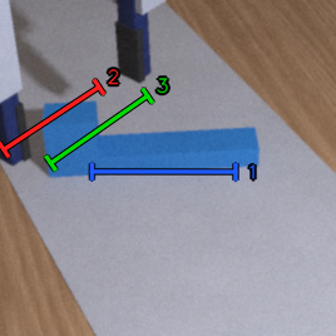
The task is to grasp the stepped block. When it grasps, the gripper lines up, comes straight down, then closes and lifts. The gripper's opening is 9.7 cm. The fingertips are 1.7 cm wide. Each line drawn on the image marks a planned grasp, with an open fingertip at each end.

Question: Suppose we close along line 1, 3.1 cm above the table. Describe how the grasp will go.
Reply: The fingers miss it, and close on air.
